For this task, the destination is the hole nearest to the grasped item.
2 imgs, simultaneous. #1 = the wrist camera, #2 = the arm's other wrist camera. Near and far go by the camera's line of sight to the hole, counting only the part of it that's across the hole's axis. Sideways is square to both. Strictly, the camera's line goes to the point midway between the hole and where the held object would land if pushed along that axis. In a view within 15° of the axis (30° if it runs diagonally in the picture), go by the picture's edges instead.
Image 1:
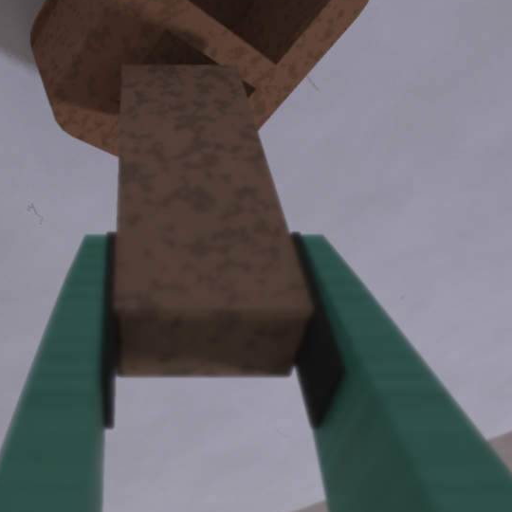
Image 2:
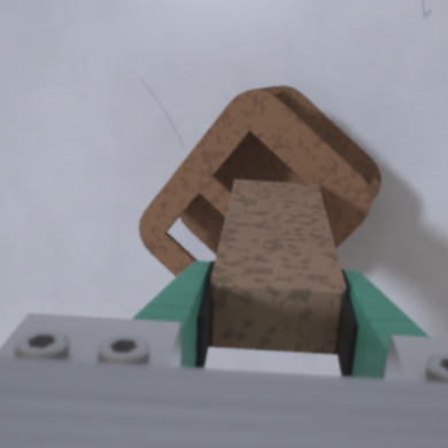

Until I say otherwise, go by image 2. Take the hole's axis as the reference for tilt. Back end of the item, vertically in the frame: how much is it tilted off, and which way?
3.9°, down
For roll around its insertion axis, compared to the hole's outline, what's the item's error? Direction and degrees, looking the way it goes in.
Counterclockwise 36.1°
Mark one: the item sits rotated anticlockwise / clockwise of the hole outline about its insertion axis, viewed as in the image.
anticlockwise
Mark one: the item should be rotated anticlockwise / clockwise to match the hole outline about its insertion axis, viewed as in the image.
clockwise
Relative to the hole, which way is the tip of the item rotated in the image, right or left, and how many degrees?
Left, 15.4 degrees
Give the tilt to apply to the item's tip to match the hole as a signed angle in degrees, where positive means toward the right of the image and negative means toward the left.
+15.4°
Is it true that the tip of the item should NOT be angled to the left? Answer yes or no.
yes
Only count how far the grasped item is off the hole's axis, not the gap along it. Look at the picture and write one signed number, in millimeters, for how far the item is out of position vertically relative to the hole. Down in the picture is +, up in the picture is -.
+3.8 mm
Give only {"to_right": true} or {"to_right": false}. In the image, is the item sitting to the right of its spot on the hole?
{"to_right": true}
